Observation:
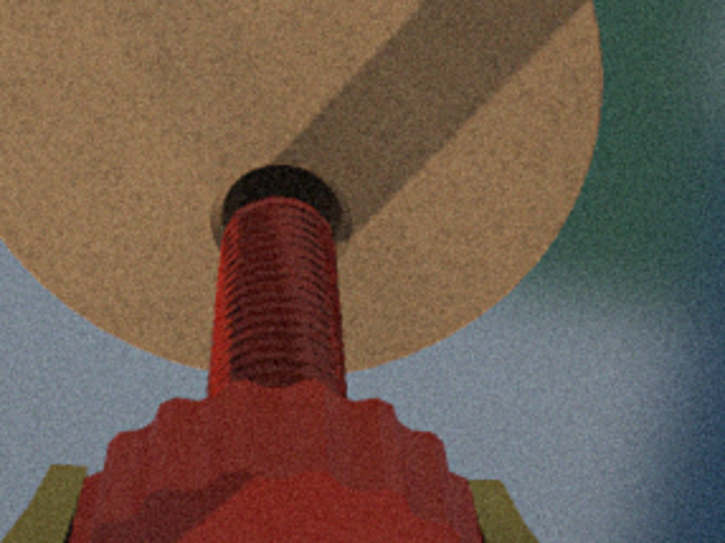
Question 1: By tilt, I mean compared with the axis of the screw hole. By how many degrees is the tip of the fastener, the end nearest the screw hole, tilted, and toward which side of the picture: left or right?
5° to the left
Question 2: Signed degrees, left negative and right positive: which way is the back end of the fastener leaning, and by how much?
+5°
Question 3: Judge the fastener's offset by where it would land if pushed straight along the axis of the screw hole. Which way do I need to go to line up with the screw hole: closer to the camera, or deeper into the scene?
Closer to the camera.
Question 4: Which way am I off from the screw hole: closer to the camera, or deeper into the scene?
Deeper into the scene.
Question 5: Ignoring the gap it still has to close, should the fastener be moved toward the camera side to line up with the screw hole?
Yes
